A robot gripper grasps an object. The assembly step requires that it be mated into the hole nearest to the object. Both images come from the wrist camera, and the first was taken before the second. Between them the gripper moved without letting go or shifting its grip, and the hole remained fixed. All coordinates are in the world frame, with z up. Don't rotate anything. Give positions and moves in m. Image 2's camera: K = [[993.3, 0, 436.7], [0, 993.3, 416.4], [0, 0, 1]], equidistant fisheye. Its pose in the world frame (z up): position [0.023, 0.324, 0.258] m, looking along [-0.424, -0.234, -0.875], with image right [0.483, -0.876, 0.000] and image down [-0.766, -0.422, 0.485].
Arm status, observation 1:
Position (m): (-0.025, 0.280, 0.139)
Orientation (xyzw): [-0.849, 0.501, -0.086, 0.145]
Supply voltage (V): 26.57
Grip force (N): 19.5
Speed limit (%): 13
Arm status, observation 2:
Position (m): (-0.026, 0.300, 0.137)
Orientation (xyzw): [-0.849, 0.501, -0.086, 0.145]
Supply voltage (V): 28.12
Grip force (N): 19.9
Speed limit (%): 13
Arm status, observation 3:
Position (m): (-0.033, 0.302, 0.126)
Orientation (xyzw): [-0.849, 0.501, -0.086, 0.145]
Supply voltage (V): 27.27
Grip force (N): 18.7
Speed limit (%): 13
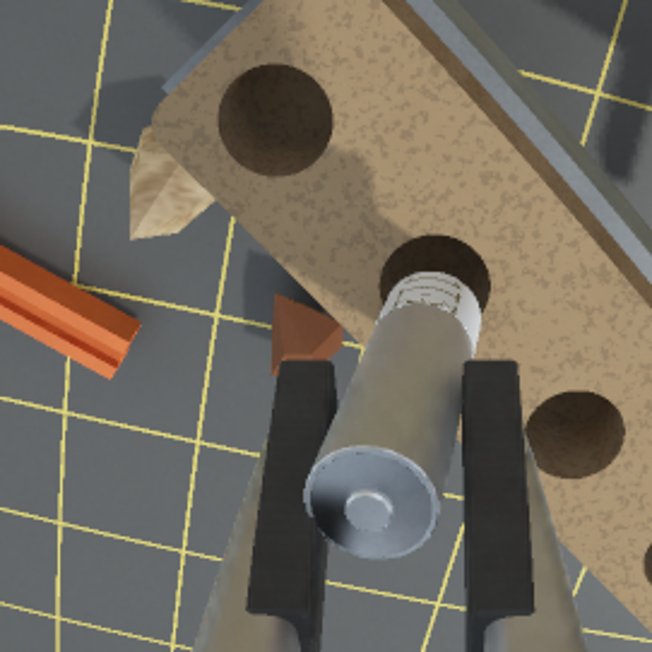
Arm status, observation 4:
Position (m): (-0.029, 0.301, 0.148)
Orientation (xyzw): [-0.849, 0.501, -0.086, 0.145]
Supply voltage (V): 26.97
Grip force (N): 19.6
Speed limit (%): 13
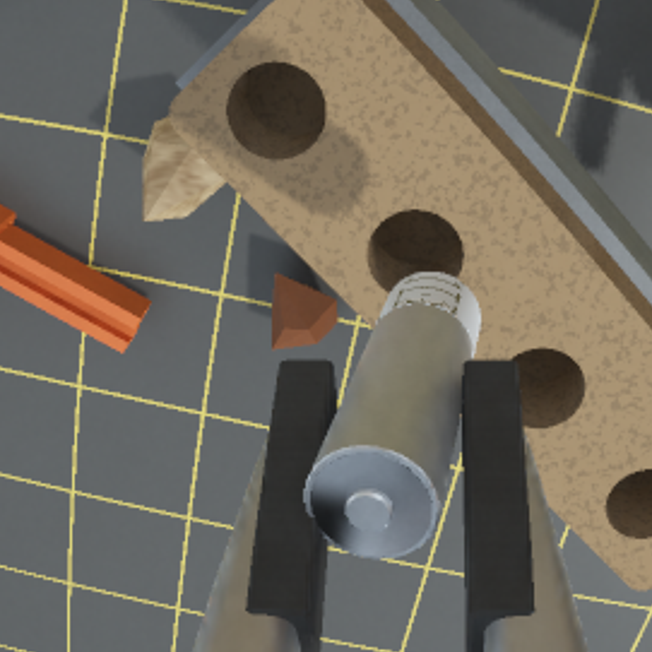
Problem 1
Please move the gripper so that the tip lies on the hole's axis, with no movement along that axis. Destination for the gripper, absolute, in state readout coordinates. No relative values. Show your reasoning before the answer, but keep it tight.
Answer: Now at (-0.029, 0.301, 0.148)
Move by (-0.001, 0.003, 0.000)
x: -0.029 - 0.001 = -0.030
y: 0.301 + 0.003 = 0.304
z: 0.148 + 0.000 = 0.148
Answer: (-0.030, 0.304, 0.148)
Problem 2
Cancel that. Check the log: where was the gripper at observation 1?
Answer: (-0.025, 0.280, 0.139)
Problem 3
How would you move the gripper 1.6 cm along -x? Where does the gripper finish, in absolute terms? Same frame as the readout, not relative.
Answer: (-0.045, 0.301, 0.148)
